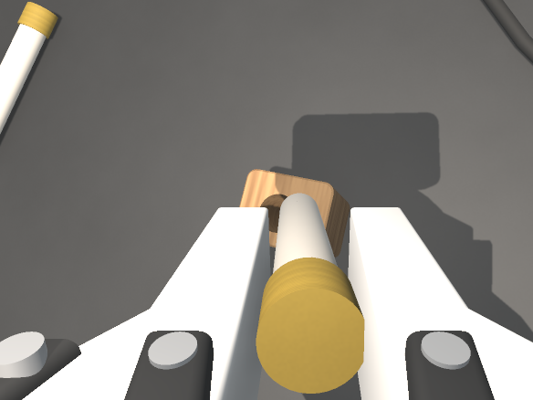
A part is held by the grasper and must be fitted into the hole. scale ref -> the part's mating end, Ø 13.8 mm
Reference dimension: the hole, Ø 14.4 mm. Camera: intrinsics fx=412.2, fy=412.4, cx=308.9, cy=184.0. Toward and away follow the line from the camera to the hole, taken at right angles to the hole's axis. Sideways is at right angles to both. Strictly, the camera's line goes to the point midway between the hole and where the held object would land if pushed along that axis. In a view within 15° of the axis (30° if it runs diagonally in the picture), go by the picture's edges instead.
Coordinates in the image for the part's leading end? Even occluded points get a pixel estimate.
(299, 211)

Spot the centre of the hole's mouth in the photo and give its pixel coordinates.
(277, 213)

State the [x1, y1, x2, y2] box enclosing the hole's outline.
[259, 194, 295, 232]

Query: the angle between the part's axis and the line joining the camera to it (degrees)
13°

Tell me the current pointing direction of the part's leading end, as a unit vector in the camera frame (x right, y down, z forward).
[-0.05, -0.15, 0.99]

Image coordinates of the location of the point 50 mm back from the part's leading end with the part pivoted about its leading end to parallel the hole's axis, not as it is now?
(246, 186)

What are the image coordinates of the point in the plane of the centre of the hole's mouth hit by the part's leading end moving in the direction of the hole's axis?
(301, 212)

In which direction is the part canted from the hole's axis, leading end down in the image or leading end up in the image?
up

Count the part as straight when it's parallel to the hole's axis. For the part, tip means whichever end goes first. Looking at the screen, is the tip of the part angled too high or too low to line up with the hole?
Too high

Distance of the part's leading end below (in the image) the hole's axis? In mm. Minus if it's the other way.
-4

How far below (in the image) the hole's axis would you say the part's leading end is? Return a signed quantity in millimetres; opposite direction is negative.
-4

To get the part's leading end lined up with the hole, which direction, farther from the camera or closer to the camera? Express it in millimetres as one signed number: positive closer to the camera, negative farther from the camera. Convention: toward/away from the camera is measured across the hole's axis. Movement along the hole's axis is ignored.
-8

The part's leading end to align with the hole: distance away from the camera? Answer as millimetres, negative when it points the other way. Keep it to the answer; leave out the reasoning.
8

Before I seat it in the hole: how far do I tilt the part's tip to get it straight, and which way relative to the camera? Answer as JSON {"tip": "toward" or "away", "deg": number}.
{"tip": "toward", "deg": 23}

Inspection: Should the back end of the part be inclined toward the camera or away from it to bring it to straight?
The back end should be inclined 23° away from the camera.
